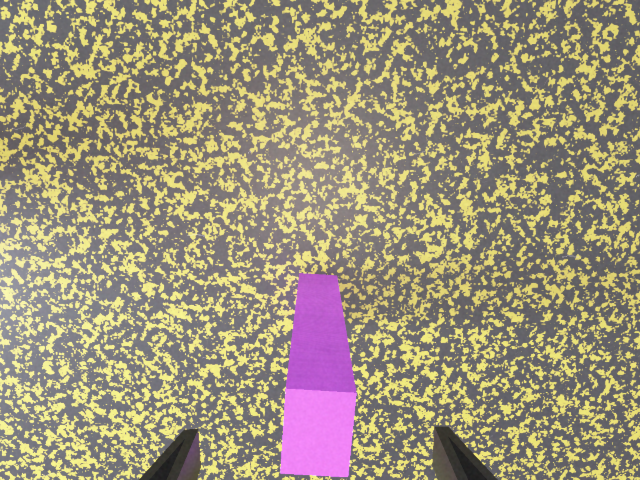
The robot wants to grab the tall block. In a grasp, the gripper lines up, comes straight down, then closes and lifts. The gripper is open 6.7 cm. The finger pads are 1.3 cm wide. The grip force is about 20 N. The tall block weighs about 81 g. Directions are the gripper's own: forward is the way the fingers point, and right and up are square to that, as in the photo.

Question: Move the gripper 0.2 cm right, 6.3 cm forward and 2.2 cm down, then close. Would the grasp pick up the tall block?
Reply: Yes
